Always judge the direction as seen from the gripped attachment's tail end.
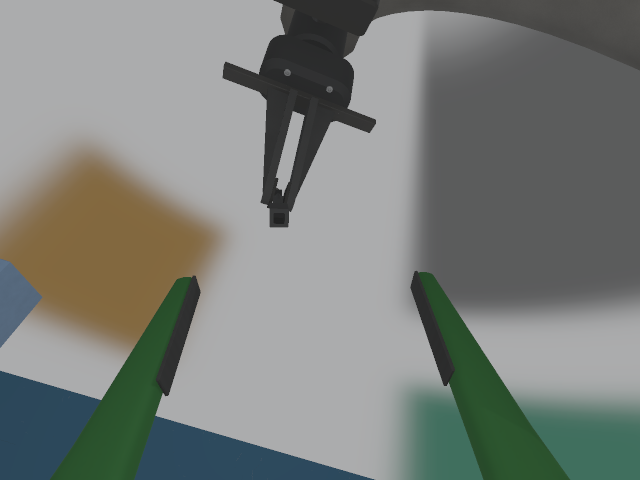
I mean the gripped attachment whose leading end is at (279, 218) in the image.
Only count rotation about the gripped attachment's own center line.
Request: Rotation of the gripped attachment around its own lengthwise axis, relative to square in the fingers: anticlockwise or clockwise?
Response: Clockwise
